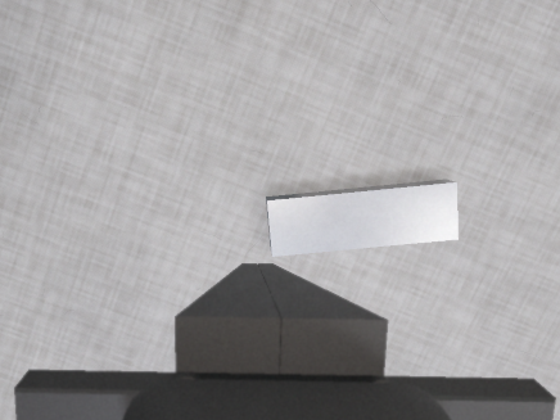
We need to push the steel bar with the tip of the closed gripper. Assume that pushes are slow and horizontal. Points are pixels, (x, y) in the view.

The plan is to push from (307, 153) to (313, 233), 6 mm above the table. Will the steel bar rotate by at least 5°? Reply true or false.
true
